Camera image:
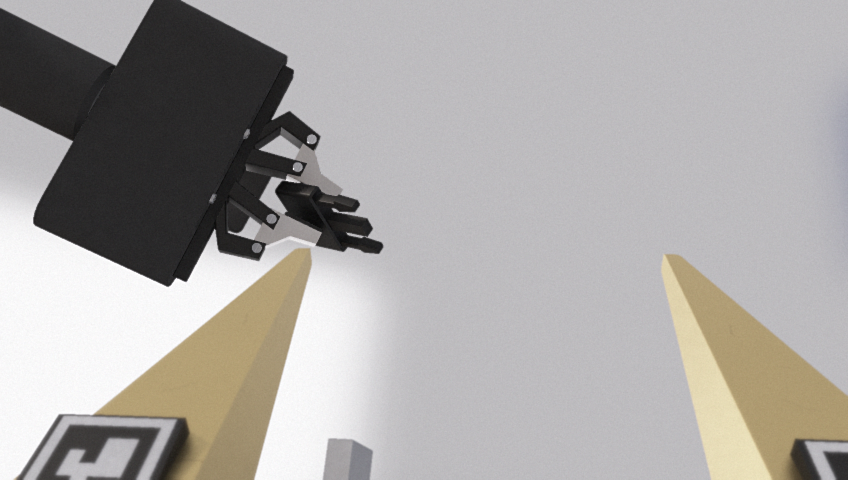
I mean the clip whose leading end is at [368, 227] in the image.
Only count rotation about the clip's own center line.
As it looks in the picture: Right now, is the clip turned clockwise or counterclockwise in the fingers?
Clockwise
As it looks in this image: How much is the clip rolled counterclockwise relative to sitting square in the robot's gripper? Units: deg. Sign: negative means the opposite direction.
-18.7
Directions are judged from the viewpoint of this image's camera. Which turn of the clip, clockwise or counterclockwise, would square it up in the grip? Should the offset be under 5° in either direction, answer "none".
Counterclockwise
